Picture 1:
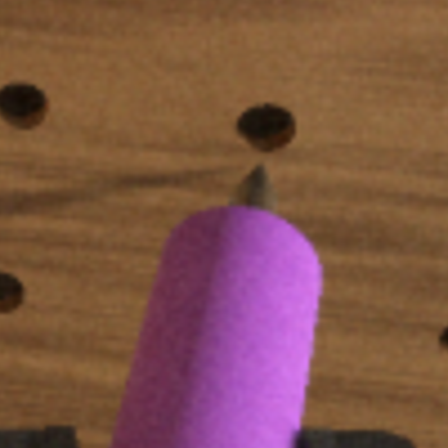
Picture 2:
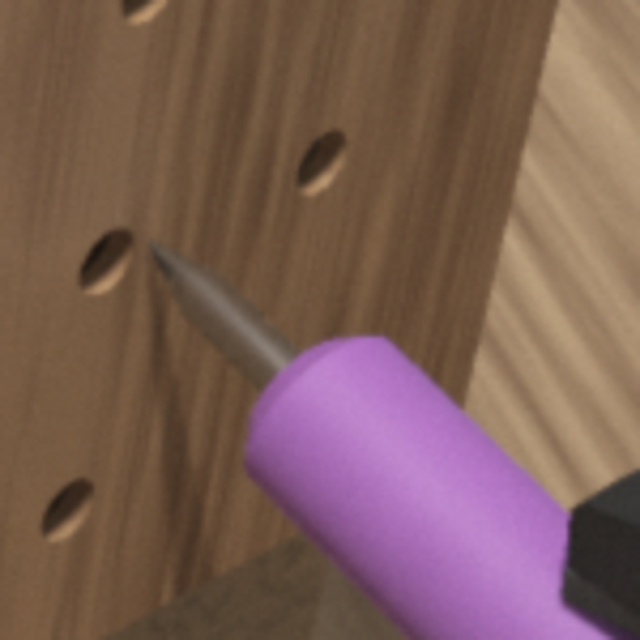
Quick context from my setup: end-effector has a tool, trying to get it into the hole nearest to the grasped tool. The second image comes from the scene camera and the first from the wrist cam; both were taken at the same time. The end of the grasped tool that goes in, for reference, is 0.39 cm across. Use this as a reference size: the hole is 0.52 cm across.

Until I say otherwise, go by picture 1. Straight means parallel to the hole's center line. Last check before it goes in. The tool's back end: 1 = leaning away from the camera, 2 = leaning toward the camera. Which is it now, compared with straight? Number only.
2
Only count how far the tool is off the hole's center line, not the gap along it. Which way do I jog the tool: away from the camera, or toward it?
toward
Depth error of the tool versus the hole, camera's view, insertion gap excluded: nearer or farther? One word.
farther
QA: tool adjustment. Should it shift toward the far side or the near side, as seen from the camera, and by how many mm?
Near side, 3.7 mm
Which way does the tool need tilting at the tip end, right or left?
Left
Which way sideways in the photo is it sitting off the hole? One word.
left
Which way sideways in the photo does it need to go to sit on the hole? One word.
right
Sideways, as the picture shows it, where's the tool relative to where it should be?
Too far left
